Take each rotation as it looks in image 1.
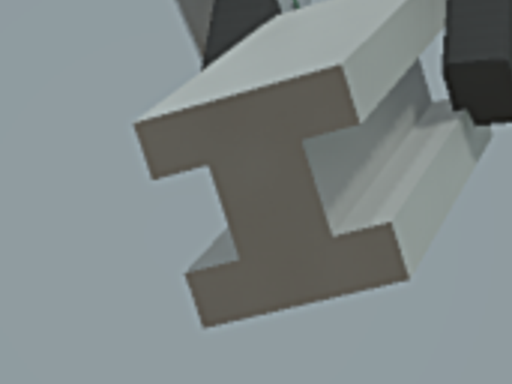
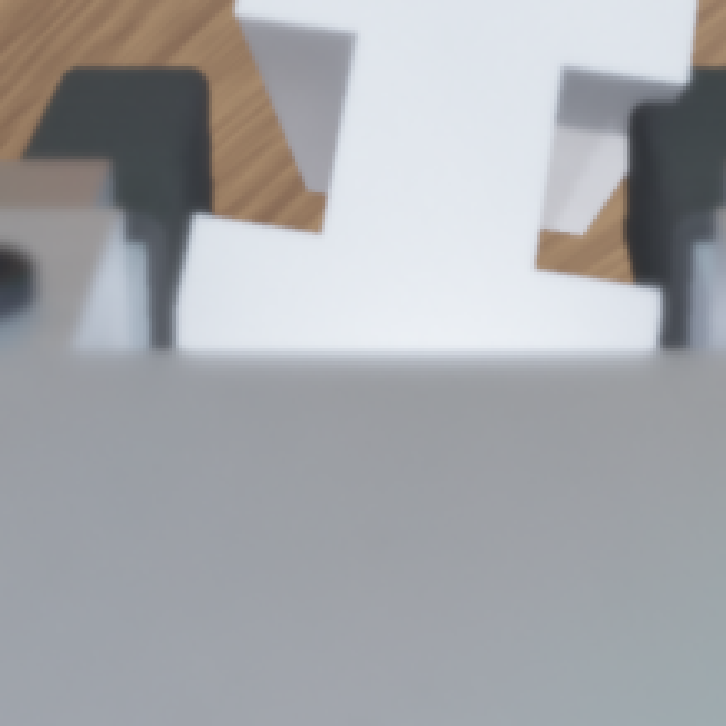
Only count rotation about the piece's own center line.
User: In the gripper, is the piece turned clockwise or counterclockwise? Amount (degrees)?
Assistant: Counterclockwise, 9°
